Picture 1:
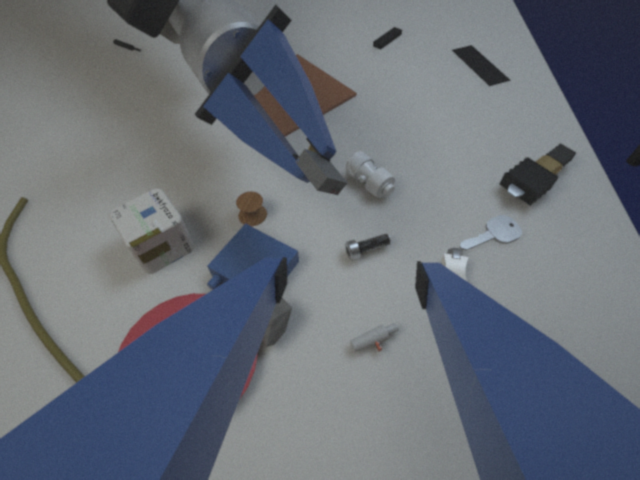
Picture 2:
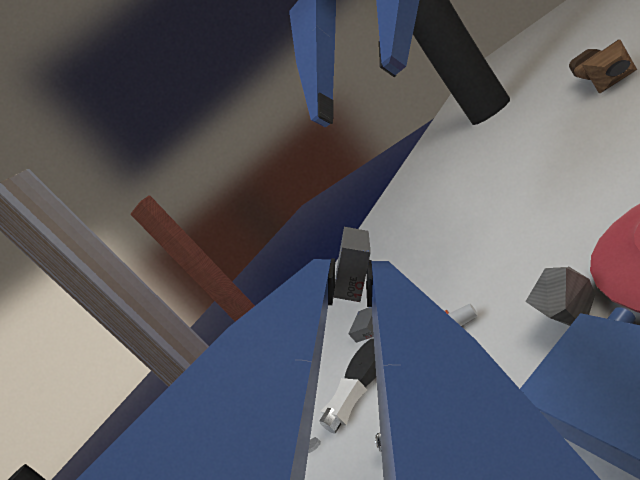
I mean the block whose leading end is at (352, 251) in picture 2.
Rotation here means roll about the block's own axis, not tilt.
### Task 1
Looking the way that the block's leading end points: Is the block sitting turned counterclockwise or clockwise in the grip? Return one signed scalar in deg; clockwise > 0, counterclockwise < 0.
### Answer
+9
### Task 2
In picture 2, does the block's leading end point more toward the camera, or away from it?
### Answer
away
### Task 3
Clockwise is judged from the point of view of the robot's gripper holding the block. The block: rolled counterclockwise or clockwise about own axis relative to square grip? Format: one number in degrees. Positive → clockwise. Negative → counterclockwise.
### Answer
+9
